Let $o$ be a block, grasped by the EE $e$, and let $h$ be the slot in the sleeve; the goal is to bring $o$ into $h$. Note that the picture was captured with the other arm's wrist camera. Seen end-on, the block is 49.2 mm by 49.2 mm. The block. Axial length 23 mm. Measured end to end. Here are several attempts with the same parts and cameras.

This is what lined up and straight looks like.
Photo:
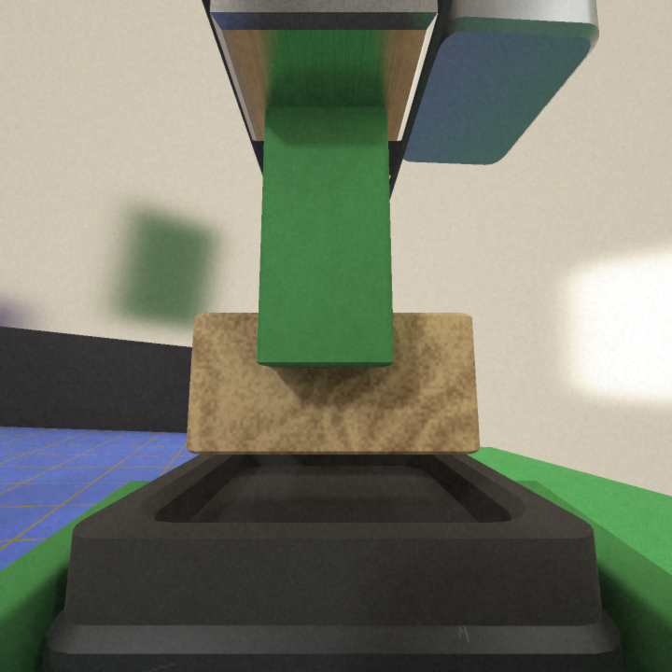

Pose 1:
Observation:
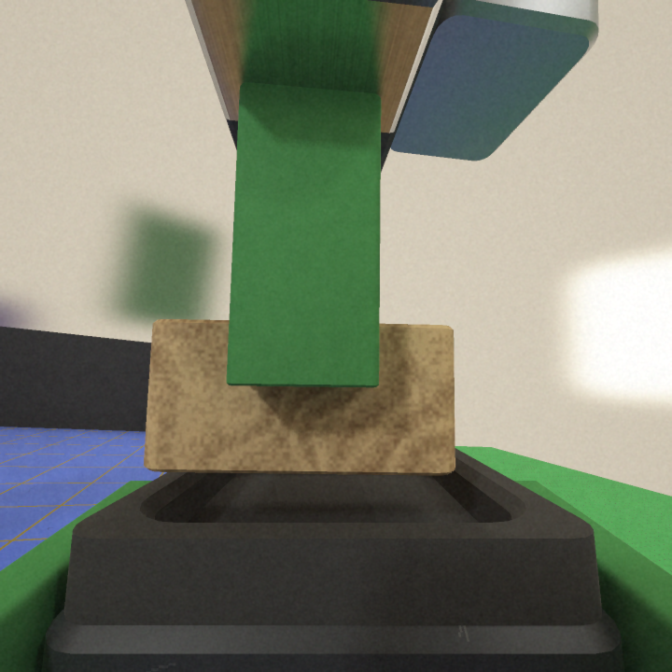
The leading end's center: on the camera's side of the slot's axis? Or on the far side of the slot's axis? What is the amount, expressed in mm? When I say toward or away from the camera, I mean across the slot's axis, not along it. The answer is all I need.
camera's side, 2.3 mm
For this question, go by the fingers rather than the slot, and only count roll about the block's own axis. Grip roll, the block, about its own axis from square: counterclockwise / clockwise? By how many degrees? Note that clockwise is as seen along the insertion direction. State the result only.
clockwise, 4 degrees
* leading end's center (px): (309, 435)
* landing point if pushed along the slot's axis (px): (309, 464)
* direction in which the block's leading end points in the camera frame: [-0.02, 1.00, -0.08]

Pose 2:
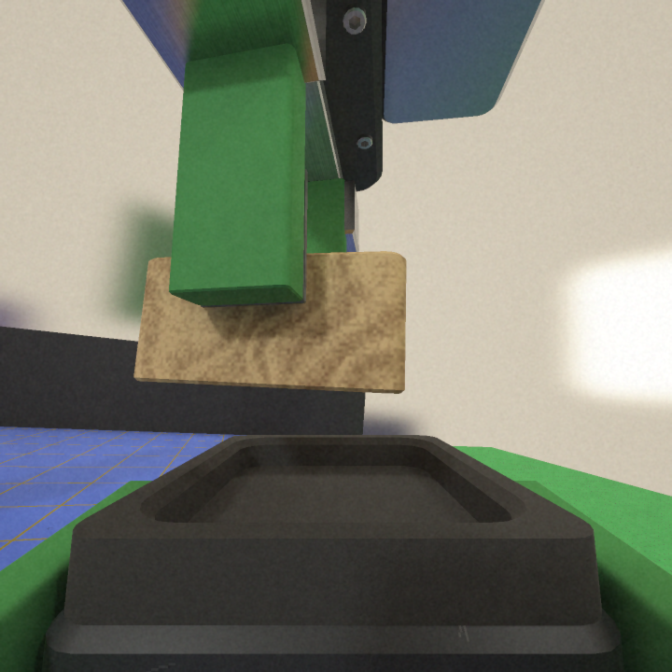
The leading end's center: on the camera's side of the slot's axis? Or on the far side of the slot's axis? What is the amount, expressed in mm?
far side, 0.9 mm
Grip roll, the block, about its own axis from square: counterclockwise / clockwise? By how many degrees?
0 degrees
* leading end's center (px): (295, 385)
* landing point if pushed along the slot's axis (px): (294, 461)
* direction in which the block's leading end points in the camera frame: [-0.04, 0.99, -0.13]

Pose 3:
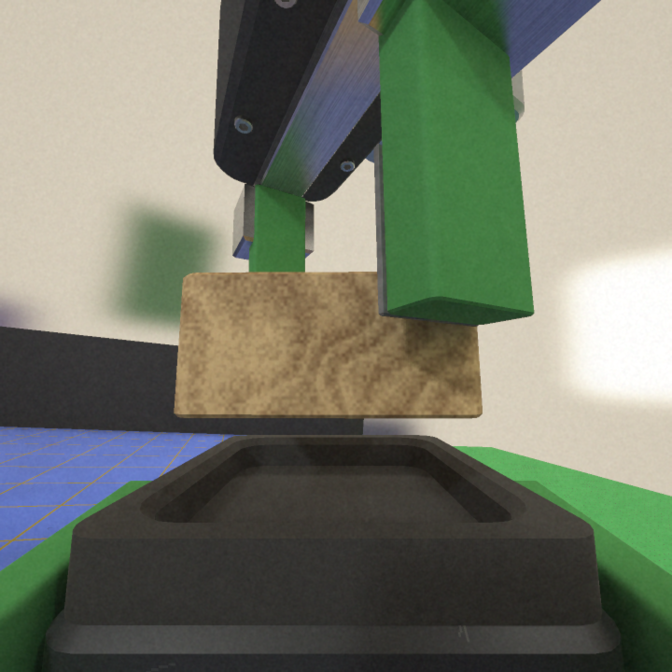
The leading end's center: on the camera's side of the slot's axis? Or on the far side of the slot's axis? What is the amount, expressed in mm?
camera's side, 3.2 mm
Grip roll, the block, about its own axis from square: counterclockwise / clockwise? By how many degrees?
clockwise, 30 degrees
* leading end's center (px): (330, 405)
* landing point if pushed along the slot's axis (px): (330, 465)
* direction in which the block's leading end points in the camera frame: [0.00, 0.99, -0.13]

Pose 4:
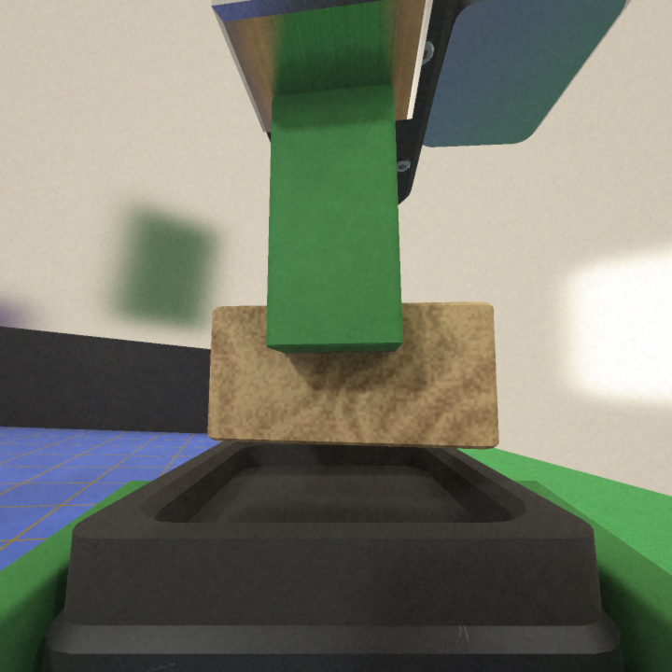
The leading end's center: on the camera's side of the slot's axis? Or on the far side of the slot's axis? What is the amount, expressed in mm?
far side, 0.3 mm
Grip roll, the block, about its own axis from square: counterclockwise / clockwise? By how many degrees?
0 degrees
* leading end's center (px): (351, 419)
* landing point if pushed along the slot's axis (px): (352, 461)
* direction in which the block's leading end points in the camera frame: [0.00, 1.00, -0.09]

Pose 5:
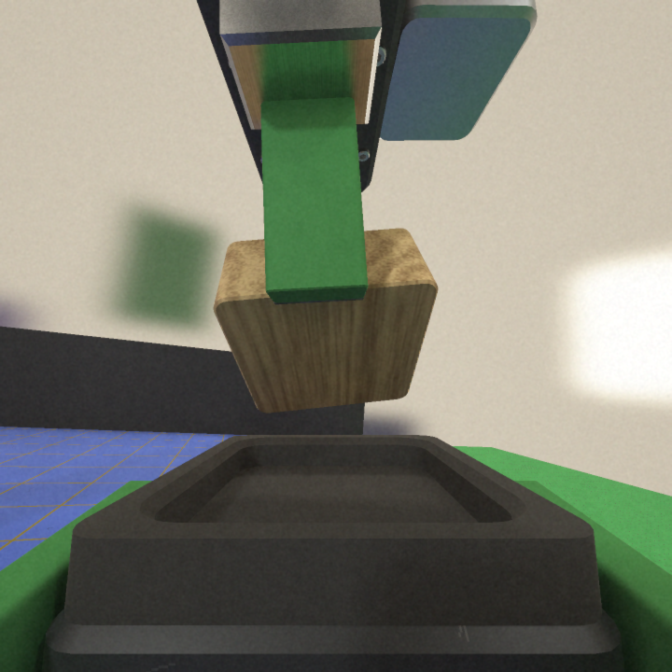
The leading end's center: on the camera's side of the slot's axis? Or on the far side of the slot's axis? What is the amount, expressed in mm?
far side, 7.4 mm
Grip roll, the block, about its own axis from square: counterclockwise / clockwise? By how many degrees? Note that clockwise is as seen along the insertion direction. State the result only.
counterclockwise, 2 degrees
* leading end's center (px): (331, 361)
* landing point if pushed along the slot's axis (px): (331, 454)
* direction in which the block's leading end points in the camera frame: [0.10, 0.74, -0.66]

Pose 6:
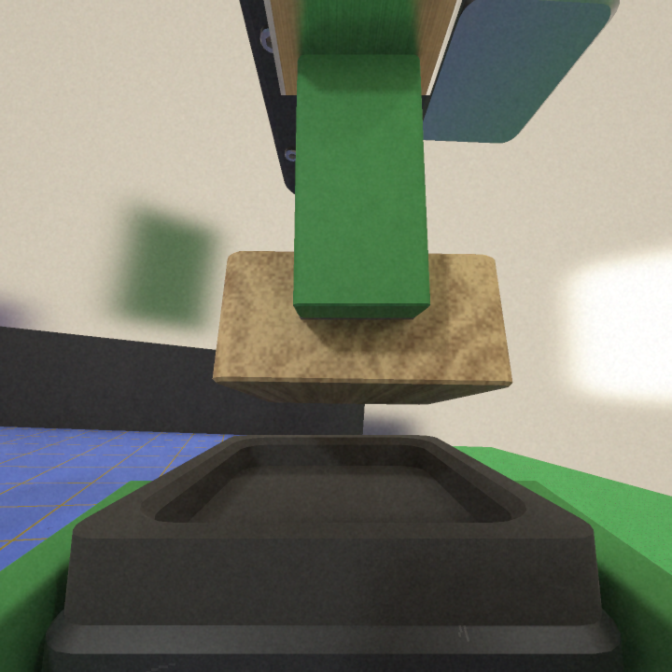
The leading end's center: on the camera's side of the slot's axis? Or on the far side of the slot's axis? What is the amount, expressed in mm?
camera's side, 2.6 mm
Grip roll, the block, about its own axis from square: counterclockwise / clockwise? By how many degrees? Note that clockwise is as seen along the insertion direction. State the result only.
0 degrees
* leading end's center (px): (353, 396)
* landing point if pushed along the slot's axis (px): (354, 465)
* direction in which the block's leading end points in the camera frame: [-0.02, 0.96, -0.27]

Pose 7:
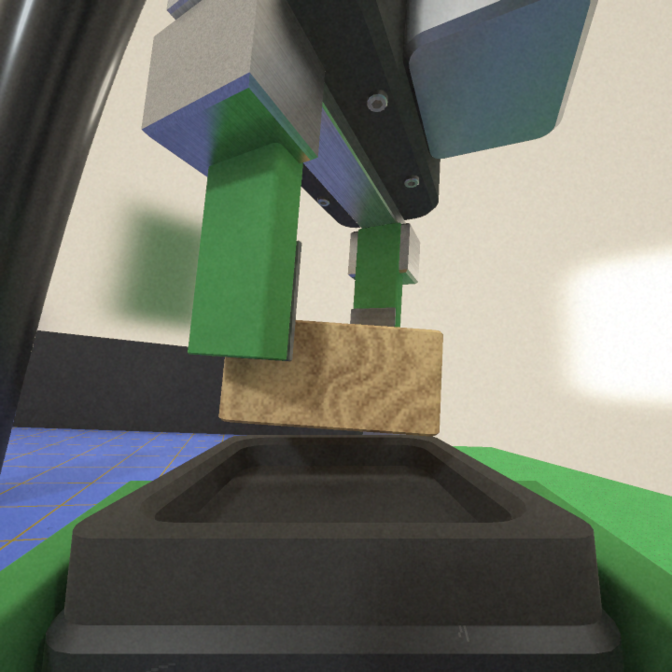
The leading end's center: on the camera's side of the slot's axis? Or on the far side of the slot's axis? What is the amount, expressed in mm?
far side, 16.5 mm
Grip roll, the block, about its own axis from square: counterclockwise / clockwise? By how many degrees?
counterclockwise, 29 degrees
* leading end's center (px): (329, 412)
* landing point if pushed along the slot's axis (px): (329, 446)
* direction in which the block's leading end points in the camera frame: [-0.07, 0.99, -0.09]
